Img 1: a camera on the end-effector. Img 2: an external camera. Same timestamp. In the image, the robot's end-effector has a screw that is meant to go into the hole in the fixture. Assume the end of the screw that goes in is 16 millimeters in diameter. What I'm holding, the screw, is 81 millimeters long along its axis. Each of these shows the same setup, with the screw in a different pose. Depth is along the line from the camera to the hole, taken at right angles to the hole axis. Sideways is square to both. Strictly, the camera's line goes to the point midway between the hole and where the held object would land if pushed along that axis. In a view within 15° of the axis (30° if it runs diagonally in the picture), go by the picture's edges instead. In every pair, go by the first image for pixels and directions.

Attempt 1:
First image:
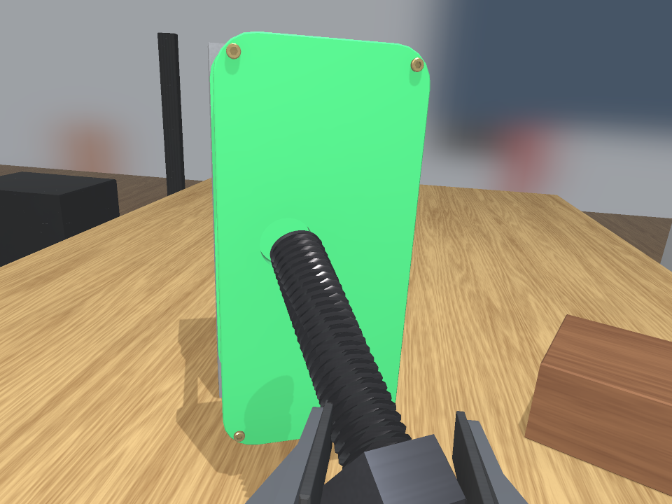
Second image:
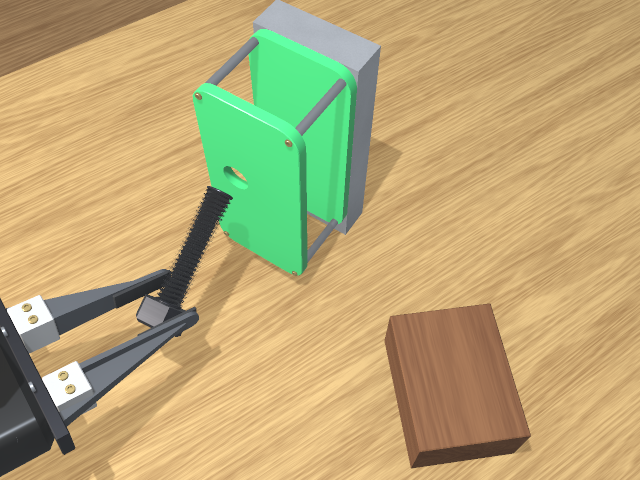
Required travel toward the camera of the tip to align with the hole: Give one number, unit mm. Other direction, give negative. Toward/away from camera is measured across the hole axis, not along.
-2.3

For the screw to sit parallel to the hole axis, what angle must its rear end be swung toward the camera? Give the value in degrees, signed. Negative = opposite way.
24.1
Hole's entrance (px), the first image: x=286, y=244
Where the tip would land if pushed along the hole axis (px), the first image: x=287, y=236
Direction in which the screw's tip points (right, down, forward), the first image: [-0.32, -0.68, 0.66]

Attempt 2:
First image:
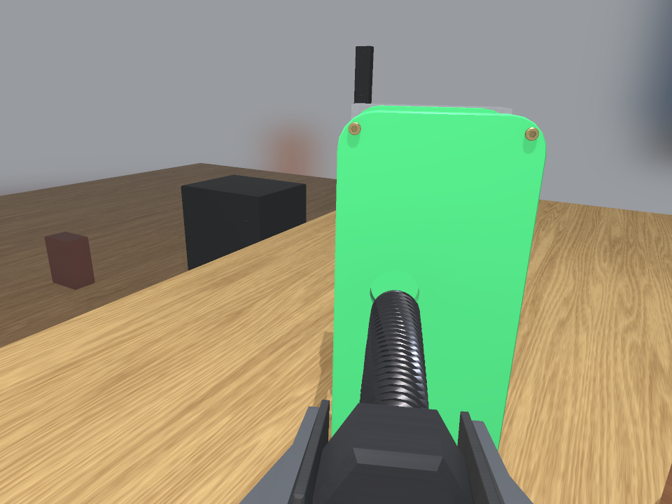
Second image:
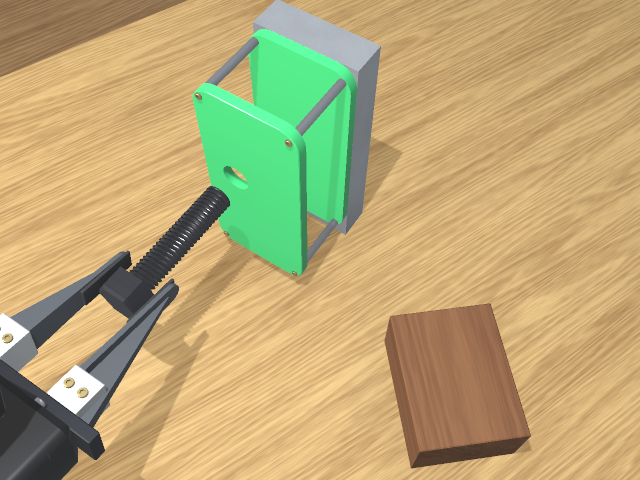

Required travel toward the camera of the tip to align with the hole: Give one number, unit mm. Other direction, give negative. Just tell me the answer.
0.0

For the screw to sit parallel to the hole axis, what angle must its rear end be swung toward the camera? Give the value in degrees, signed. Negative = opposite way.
-0.2

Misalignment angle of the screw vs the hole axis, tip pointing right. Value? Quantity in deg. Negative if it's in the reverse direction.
0.5
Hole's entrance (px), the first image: x=394, y=293
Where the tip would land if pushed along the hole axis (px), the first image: x=394, y=293
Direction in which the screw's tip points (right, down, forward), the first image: [0.12, -0.33, 0.94]
